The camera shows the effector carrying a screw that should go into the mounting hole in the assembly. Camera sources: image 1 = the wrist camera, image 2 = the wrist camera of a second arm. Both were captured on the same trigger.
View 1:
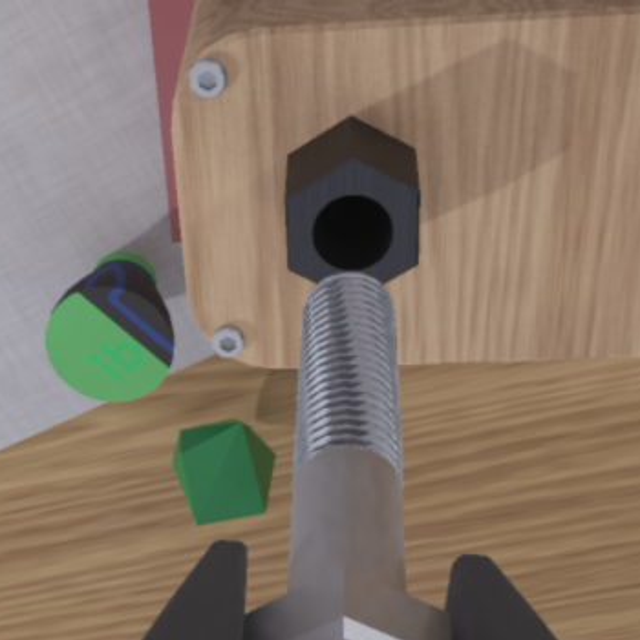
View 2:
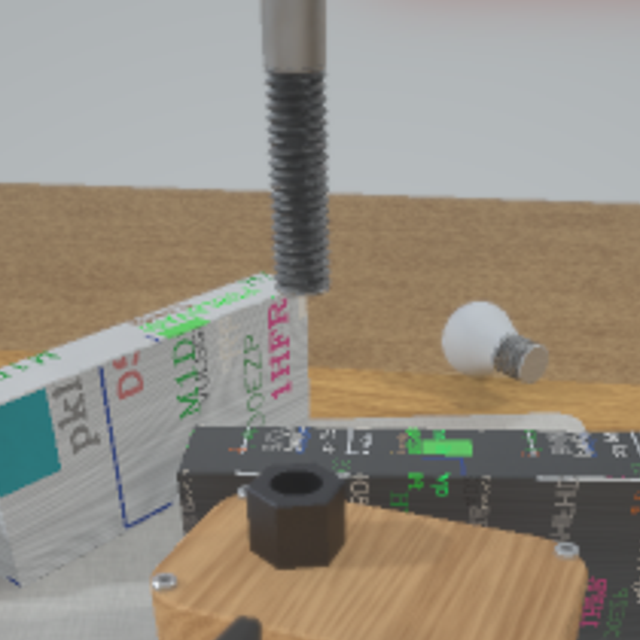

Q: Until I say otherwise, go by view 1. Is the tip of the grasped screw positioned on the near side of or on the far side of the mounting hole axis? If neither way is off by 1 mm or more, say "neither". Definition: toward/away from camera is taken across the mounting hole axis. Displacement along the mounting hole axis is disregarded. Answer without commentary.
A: Near side
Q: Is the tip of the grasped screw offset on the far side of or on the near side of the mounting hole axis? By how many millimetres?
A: Near side, 6.9 mm
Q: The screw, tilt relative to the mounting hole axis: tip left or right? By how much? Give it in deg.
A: Right, 0.6°
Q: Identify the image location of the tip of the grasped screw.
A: [348, 312]
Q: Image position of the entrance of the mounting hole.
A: [352, 233]
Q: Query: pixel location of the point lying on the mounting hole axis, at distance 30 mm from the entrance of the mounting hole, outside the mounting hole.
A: [354, 353]
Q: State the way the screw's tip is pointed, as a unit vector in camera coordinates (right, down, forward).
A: [0.07, -0.66, 0.75]
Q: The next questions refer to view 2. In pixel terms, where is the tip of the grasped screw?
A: [302, 289]
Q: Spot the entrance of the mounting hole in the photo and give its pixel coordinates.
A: [296, 482]
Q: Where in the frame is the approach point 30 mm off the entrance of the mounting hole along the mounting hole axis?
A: [290, 323]
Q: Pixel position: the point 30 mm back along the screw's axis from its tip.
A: [295, 88]
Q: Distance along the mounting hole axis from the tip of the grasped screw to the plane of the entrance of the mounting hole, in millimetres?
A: 33.5 mm
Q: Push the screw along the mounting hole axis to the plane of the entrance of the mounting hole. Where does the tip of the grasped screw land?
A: [307, 466]
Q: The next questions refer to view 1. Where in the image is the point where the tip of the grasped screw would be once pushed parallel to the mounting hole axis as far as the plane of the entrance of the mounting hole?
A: [347, 180]
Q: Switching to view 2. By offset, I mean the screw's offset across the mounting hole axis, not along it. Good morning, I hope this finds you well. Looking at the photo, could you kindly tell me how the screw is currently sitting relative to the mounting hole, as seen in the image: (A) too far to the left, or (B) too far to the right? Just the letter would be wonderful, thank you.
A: B
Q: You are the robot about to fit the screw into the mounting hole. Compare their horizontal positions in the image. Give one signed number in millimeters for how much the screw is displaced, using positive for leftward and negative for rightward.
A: -2.2 mm
